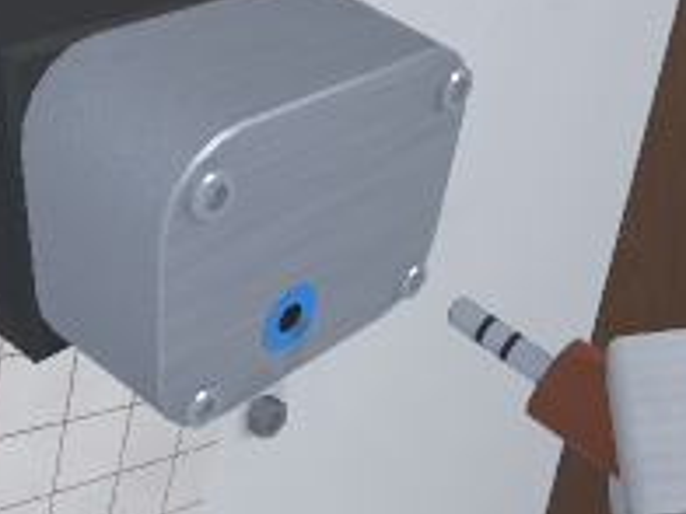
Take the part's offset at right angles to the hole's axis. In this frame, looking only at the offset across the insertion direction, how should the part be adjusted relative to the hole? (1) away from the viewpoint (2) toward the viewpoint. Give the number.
1
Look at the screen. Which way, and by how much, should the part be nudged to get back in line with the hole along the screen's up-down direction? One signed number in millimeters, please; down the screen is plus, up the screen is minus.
+11.6 mm
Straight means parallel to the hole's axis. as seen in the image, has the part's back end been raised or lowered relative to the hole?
it's been lowered.
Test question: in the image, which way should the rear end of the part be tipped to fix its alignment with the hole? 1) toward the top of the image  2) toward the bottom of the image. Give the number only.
1
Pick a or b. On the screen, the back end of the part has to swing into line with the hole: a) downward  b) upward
b
